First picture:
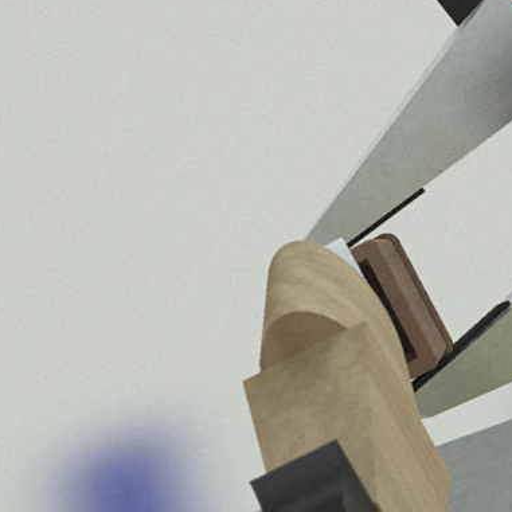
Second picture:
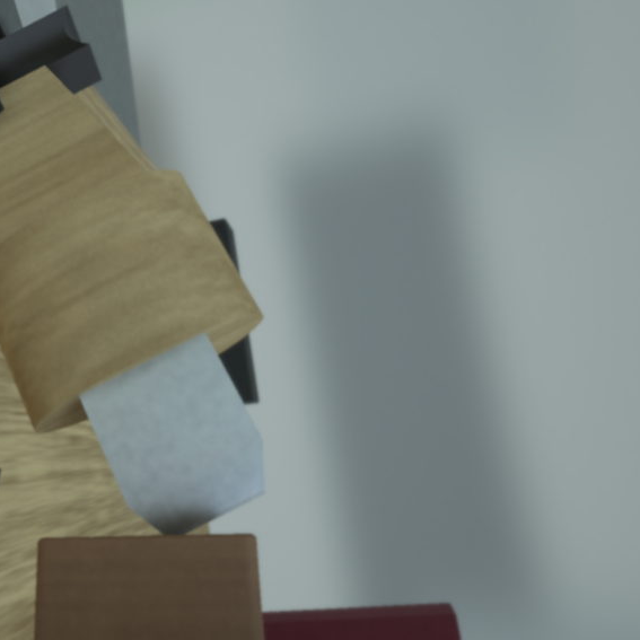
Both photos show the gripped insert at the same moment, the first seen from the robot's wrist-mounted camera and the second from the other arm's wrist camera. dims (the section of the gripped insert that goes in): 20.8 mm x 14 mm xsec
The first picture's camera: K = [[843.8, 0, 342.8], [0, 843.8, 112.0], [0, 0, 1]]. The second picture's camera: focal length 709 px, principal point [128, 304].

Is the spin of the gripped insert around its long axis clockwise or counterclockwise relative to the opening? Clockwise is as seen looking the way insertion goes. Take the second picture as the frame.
Clockwise

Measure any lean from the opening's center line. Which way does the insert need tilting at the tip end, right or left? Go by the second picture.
Left

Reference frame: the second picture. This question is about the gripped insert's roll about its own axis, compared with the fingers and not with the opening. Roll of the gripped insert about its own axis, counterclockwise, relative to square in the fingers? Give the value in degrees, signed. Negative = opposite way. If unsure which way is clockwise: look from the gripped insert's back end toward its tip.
21

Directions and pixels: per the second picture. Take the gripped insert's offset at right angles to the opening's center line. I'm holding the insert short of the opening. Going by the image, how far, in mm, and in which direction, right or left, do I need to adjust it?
9.4 mm, left

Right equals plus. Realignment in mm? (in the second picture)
-9.4 mm
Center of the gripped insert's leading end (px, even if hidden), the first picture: [333, 285]
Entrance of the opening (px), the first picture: [359, 324]
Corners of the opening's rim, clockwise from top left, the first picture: [302, 293], [366, 258], [418, 357], [351, 392]
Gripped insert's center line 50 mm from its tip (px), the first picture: [347, 421]
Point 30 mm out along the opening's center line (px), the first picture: [329, 341]
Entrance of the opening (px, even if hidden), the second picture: [153, 541]
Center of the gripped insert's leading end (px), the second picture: [218, 514]
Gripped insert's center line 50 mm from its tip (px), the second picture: [82, 238]
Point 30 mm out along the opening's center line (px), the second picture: [149, 343]
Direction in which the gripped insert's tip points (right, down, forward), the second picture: [0.42, 0.83, -0.37]
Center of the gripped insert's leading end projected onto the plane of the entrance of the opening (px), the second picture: [219, 539]
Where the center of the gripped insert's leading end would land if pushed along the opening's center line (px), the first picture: [336, 284]

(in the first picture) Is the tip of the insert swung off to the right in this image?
No.

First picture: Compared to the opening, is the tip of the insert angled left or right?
Left.
